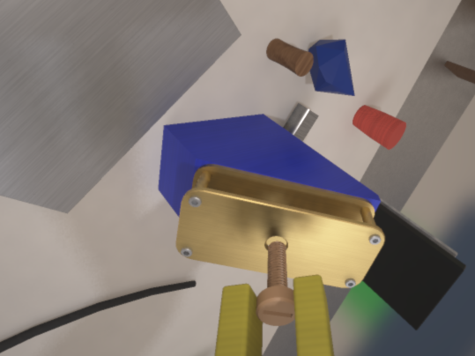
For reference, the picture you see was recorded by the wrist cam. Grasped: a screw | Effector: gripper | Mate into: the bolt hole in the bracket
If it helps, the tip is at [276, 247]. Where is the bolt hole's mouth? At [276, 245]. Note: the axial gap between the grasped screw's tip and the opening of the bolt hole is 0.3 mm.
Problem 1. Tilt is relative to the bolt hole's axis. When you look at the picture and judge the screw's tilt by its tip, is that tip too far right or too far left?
The tip is too far left.
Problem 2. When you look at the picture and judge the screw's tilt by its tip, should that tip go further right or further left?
The tip should go further right.
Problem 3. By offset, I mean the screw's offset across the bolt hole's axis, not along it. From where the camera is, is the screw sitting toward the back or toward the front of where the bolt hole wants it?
back
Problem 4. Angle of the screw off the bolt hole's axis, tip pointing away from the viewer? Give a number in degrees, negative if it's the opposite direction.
1
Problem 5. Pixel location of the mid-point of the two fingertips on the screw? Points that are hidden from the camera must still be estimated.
[277, 293]
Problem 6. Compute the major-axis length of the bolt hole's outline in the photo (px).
21
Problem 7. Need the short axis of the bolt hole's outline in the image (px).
15
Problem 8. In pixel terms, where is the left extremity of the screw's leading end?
[268, 247]
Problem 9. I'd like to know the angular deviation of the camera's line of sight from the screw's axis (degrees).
45
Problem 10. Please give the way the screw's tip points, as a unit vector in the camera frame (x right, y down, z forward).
[-0.04, -0.45, 0.89]
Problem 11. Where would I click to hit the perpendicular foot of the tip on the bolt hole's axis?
[276, 245]
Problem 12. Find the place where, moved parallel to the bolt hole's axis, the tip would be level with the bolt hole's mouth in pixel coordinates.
[276, 246]
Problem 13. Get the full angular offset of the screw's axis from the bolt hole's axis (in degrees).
3
